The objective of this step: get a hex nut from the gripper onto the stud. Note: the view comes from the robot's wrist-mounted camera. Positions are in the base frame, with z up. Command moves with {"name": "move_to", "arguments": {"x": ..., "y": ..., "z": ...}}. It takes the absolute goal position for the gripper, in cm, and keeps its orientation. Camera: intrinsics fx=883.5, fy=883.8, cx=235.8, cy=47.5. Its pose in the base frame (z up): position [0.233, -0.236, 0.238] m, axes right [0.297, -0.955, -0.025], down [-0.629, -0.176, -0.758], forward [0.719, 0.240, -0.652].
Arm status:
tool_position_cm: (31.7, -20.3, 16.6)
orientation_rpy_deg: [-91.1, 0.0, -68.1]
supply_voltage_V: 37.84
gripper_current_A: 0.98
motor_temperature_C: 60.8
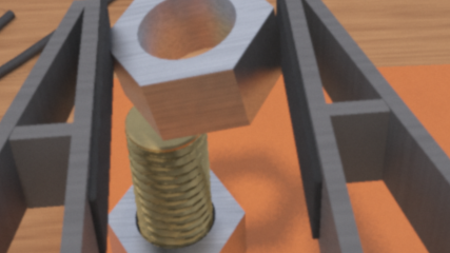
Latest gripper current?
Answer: 0.98 A

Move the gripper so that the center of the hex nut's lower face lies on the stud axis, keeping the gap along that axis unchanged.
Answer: {"name": "move_to", "arguments": {"x": 31.8, "y": -19.6, "z": 16.6}}
